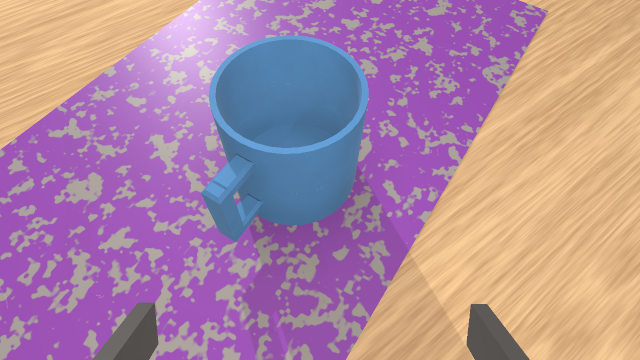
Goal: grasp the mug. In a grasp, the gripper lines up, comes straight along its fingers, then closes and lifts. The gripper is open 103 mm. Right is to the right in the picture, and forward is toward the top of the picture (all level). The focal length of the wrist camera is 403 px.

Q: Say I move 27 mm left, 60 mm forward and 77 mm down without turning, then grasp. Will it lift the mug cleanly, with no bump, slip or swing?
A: No

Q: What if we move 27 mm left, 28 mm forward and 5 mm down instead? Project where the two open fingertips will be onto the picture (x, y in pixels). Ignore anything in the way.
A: (103, 248) and (378, 250)

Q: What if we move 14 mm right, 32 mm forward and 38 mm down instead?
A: (231, 267) and (458, 268)
